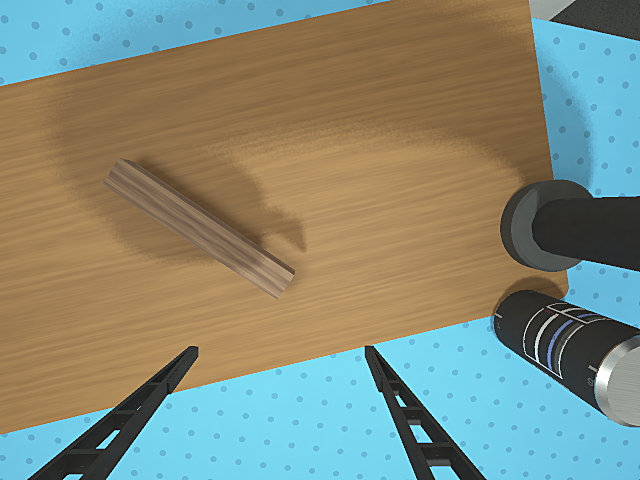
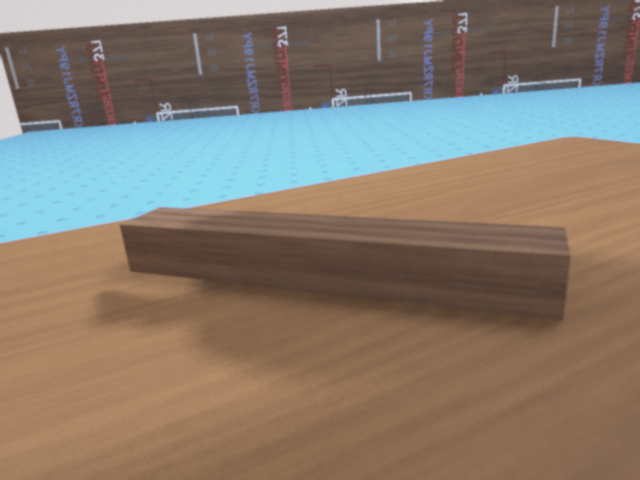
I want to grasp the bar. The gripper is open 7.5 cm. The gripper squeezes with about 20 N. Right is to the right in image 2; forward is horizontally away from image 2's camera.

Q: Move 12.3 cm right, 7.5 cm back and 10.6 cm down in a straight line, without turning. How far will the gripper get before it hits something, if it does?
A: All the way
